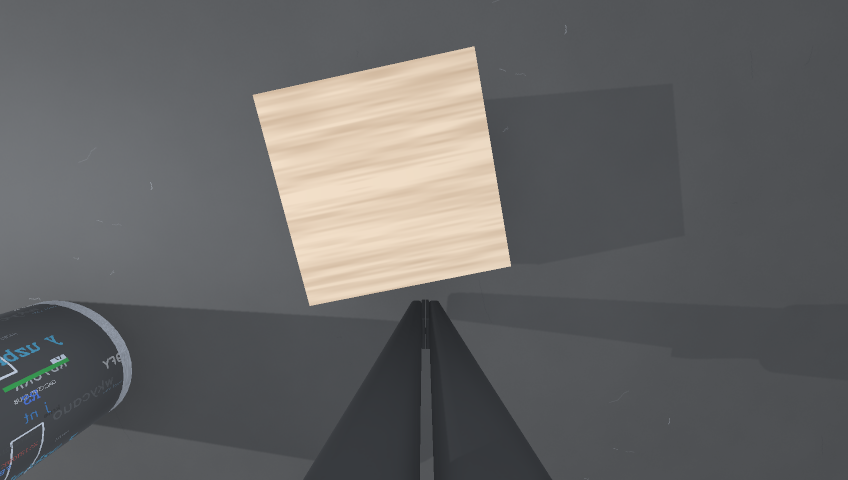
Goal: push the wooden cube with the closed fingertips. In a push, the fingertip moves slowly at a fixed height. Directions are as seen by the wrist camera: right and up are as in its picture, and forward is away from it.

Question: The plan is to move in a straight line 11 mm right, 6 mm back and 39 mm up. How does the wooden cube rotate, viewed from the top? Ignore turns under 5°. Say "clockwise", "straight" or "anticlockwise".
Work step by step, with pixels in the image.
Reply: The push goes from [425, 312] to [449, 227].
In the image, it goes mostly up.
The center of mass is at [395, 184].
The push's line passes right of the center of mass.
Pushing up, right of the center of mass, turns it counterclockwise.
Answer: anticlockwise

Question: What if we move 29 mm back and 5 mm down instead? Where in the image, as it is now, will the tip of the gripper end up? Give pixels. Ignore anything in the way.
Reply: [425, 342]

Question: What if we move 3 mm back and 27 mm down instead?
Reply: [425, 373]
